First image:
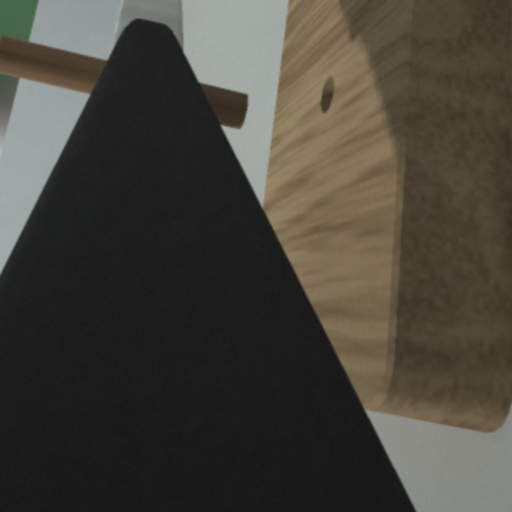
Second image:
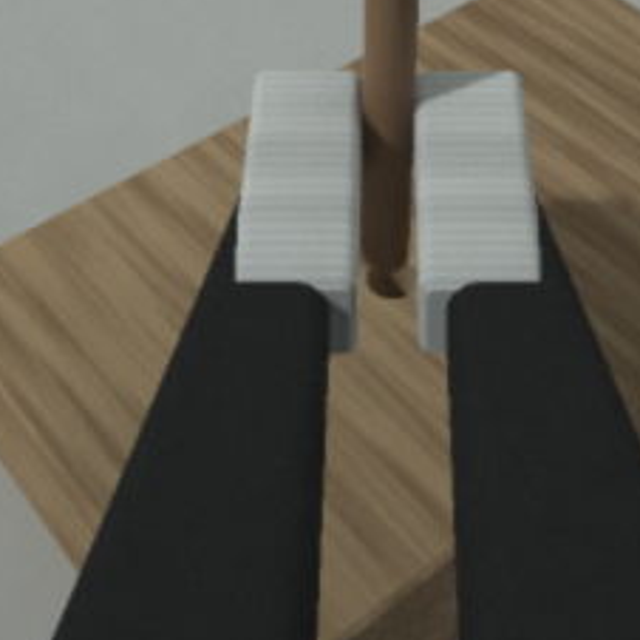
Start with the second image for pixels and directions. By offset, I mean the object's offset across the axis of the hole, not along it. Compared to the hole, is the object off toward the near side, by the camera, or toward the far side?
Toward the near side, 9 mm.

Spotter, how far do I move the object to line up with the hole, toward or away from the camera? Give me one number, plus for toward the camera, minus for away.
-9 mm

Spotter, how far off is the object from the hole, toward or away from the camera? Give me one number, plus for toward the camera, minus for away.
+9 mm

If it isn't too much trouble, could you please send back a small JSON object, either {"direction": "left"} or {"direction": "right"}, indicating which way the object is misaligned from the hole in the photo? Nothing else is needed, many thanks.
{"direction": "left"}

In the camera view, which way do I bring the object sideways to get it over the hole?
To the right

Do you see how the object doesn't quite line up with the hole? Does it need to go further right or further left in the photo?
It needs to go further right.
